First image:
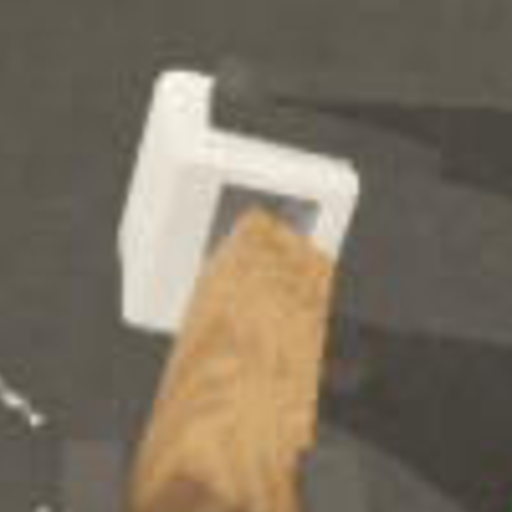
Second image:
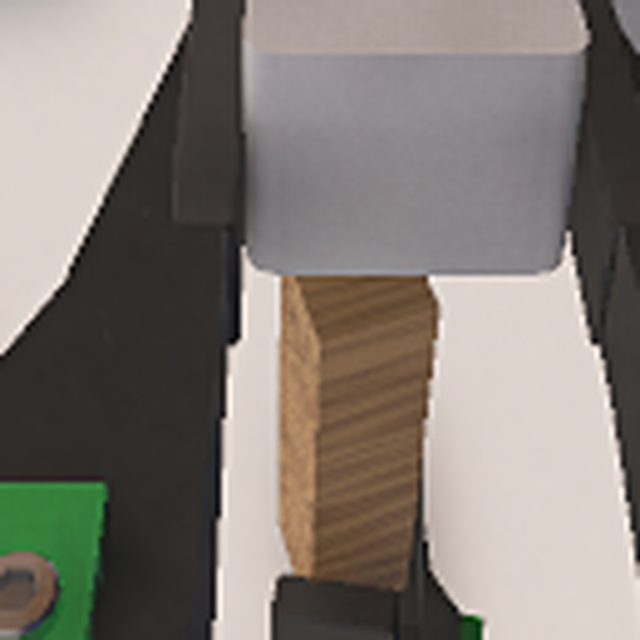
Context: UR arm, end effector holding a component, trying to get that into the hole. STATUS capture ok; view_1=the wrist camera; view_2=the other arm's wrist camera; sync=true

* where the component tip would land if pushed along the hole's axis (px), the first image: (257, 236)
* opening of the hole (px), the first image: (259, 237)
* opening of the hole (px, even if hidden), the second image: (361, 204)

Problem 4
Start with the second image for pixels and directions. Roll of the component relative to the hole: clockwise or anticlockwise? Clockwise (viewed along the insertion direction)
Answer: clockwise

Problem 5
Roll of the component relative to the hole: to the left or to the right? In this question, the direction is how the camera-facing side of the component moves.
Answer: right
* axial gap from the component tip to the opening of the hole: 10.1 mm

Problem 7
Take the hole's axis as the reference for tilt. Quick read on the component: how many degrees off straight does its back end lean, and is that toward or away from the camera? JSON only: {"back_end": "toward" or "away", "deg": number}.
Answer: {"back_end": "away", "deg": 11}

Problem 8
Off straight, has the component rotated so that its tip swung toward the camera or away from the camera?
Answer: Toward the camera
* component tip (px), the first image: (264, 267)
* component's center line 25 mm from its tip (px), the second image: (351, 390)
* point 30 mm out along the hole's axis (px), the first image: (279, 339)
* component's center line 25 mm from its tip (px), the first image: (245, 349)
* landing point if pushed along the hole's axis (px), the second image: (361, 203)
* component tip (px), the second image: (358, 271)

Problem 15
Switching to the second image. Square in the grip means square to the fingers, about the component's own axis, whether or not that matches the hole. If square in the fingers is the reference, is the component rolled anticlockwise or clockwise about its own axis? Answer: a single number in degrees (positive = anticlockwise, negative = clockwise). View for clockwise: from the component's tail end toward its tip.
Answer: -30

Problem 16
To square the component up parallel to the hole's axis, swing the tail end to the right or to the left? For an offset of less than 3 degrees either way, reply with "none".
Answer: none

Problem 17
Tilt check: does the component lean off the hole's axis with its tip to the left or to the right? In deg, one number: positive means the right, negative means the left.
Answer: 1

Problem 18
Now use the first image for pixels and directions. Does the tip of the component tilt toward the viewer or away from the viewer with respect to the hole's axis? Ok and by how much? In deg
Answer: away, 5 degrees

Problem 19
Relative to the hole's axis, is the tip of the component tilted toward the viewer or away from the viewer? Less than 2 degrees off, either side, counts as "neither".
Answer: away
